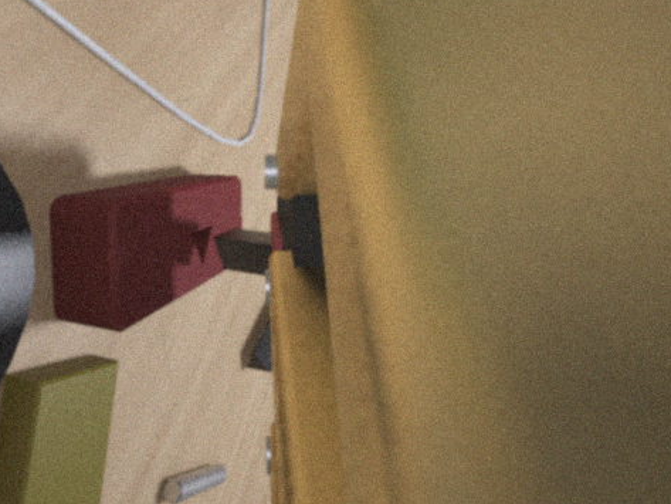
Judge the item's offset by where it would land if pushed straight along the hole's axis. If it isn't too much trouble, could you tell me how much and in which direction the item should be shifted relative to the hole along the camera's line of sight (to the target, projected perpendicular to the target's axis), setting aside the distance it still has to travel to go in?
3.0 mm away from the camera
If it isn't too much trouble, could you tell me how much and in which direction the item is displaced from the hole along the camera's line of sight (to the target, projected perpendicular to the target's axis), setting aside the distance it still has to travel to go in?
3.0 mm toward the camera
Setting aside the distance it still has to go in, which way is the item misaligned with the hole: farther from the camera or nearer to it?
Nearer
